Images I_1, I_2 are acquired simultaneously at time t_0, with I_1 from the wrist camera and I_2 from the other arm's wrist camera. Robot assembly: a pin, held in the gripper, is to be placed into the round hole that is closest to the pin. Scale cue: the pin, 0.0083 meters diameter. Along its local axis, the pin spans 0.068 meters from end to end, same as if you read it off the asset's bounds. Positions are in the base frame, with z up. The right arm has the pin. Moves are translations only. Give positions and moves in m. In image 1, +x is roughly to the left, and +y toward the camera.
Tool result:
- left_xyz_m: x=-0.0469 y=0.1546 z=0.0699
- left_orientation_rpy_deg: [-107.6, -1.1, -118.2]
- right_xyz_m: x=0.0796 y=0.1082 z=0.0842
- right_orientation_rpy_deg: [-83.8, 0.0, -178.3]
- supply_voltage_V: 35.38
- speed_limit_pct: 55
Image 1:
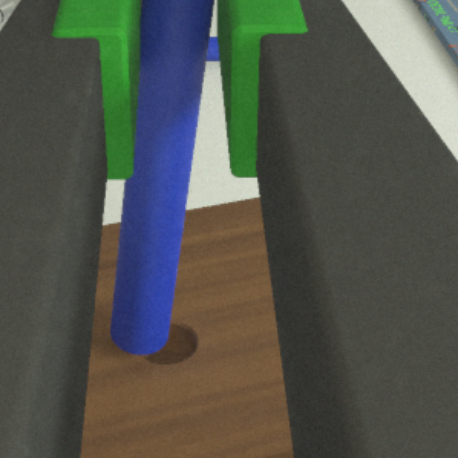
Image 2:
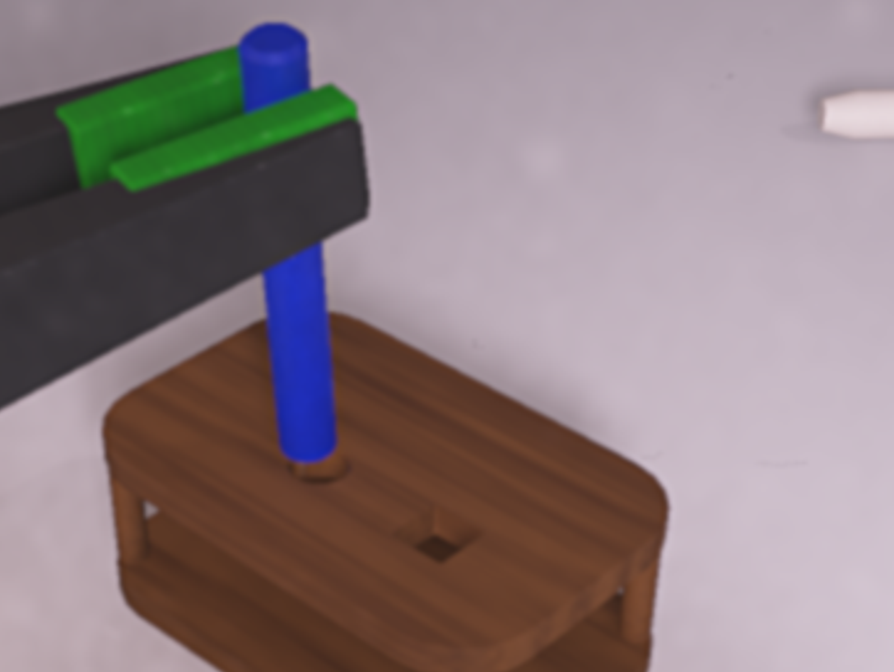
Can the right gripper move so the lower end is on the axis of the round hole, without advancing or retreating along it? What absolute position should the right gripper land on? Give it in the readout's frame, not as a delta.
x=0.0757 y=0.1084 z=0.0842
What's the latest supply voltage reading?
35.38 V
